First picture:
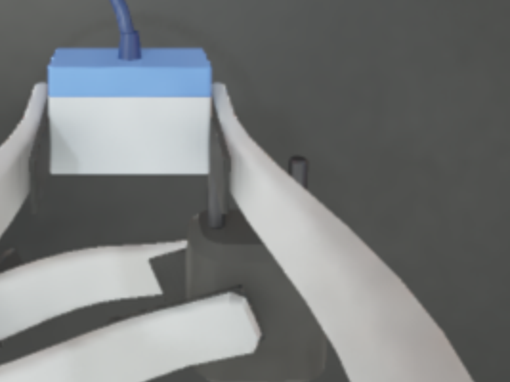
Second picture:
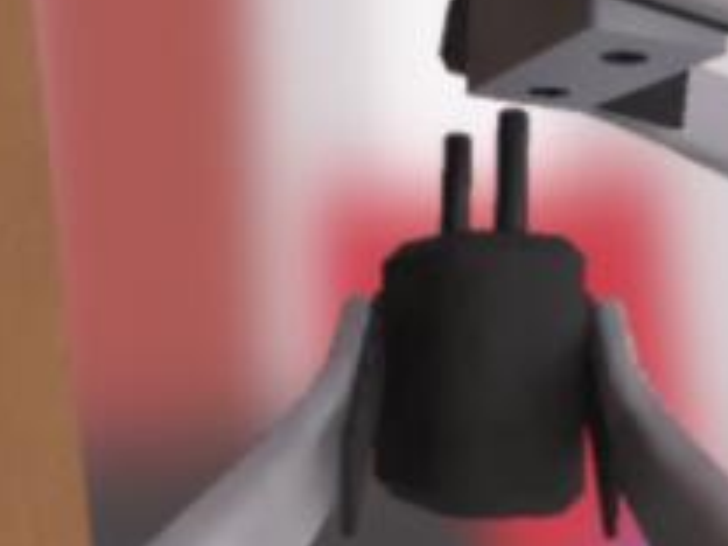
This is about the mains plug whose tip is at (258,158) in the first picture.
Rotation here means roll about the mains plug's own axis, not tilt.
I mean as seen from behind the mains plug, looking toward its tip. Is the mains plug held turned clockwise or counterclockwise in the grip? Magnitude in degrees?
clockwise, 24 degrees

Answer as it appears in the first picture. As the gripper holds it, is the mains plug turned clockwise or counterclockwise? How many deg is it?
counterclockwise, 24 degrees

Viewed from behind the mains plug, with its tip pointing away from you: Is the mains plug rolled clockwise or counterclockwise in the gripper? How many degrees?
clockwise, 24 degrees
